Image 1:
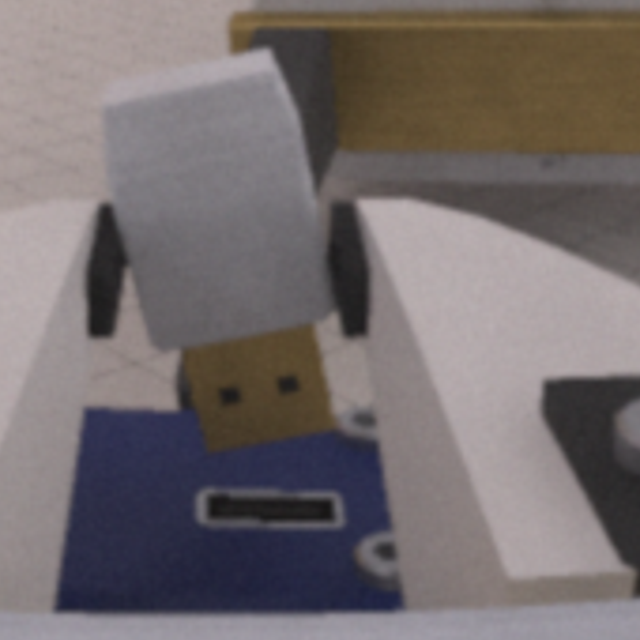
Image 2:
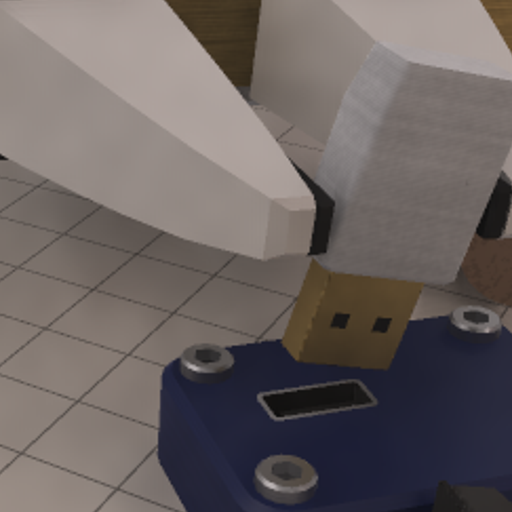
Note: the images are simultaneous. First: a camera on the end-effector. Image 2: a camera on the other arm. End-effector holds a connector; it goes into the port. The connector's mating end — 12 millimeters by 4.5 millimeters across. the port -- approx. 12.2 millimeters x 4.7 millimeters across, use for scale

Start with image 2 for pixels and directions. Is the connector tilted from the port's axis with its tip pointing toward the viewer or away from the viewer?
toward
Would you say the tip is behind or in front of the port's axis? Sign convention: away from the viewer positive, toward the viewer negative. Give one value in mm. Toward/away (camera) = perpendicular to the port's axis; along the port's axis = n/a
-1.9
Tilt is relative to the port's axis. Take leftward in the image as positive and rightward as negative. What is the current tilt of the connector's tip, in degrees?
12°
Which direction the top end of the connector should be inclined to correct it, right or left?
It should be inclined to the left.
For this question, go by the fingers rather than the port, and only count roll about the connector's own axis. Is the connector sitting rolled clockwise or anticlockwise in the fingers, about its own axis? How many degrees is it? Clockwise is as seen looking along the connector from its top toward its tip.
0°
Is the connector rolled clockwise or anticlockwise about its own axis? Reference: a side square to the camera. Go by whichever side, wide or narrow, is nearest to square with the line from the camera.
anticlockwise
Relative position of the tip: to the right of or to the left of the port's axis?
right
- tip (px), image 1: (271, 431)
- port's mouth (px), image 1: (270, 509)
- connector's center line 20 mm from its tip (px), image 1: (224, 235)
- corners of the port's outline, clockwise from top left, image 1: (204, 493), (334, 497), (337, 524), (204, 521)
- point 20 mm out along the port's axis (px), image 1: (282, 315)
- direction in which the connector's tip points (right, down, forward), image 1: [0.21, 0.93, 0.29]
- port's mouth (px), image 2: (317, 399)
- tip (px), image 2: (334, 357)
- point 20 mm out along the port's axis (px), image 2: (337, 247)
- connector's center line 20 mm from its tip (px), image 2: (398, 194)
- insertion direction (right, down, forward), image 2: [0.01, 0.84, 0.54]
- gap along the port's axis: 7.2 mm
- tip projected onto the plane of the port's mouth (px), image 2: (327, 409)
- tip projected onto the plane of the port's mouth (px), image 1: (267, 496)
